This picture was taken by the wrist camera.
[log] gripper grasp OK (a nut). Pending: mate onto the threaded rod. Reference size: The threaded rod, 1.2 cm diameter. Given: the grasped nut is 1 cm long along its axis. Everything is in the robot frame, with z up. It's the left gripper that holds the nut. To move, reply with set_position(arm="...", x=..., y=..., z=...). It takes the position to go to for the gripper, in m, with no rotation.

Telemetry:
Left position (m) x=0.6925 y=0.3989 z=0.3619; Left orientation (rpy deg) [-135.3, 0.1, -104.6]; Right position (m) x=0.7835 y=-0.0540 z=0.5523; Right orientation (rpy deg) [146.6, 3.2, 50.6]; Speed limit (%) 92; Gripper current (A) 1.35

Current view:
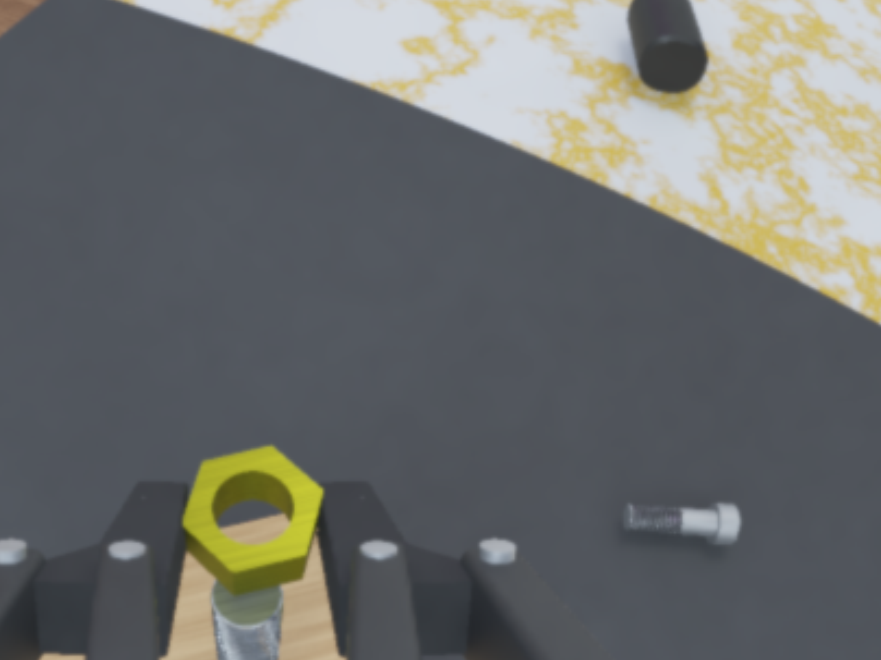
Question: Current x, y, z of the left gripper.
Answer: x=0.6925 y=0.3989 z=0.3619
